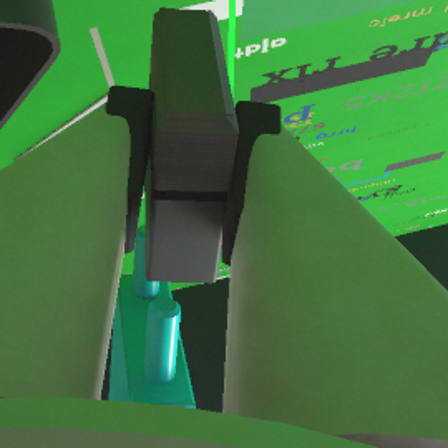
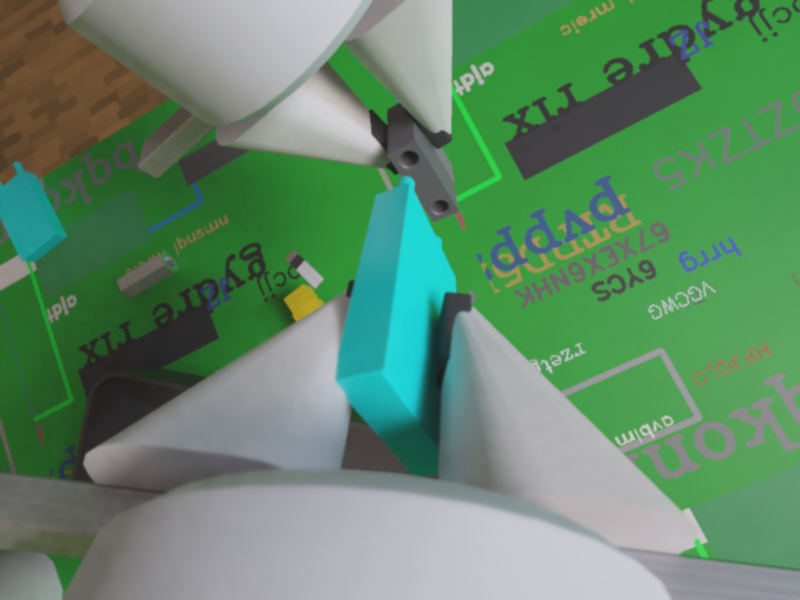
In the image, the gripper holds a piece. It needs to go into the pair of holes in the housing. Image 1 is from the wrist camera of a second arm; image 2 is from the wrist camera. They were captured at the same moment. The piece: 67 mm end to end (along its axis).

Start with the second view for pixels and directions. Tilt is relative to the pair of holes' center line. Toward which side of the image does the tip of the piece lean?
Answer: Right
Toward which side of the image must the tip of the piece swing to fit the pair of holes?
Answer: Left
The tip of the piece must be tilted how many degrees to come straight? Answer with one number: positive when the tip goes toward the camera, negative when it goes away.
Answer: +10°
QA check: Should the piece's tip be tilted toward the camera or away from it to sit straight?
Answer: The tip should be tilted 10° toward the camera.
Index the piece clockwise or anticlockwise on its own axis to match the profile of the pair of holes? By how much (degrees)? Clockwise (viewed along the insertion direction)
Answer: Anticlockwise, 5°
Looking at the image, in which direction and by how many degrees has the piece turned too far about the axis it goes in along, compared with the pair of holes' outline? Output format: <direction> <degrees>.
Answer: clockwise 5
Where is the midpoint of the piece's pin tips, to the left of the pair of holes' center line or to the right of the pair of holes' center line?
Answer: Left
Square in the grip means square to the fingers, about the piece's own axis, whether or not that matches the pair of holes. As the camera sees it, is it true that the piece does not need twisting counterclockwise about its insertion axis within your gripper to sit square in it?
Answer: Yes
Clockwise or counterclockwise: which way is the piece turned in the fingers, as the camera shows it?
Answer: counterclockwise
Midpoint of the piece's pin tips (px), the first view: (156, 263)
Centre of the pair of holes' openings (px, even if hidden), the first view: (176, 206)
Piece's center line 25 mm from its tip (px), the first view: (145, 398)
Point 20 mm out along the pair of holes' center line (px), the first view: (166, 306)
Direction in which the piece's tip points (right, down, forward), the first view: [0.08, -0.93, -0.36]
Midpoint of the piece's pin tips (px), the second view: (420, 213)
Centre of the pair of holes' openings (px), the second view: (425, 185)
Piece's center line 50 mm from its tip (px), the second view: (407, 353)
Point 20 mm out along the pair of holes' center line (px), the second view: (429, 234)
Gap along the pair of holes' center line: 11 mm
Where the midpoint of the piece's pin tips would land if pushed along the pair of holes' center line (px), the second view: (418, 187)
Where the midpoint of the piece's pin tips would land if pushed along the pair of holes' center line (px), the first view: (161, 206)
